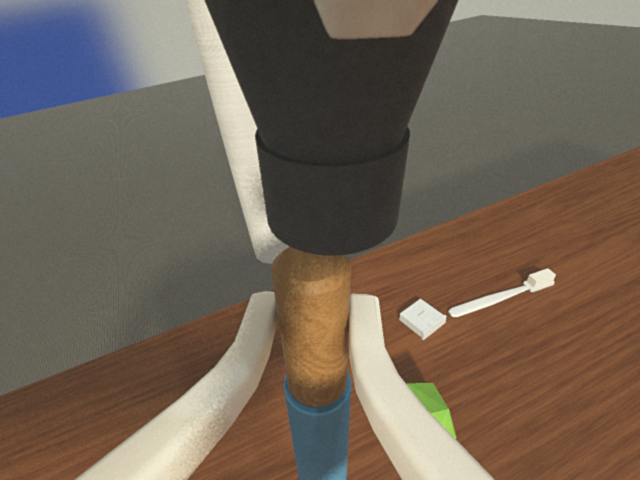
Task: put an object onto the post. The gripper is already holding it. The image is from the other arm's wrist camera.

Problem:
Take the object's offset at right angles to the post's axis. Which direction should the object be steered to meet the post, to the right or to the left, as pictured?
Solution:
It should be steered to the left.

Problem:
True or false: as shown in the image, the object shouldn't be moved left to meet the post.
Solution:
False

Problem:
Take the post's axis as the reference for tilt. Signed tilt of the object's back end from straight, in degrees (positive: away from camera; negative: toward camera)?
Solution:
-2°

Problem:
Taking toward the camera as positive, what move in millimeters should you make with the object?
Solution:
-8.2 mm

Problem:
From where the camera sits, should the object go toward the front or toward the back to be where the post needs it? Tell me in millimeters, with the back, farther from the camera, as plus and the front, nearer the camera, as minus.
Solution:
+8.2 mm

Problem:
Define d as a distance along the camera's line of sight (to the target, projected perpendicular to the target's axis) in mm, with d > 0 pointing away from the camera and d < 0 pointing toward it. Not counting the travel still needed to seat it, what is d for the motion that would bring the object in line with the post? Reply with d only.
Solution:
8.2
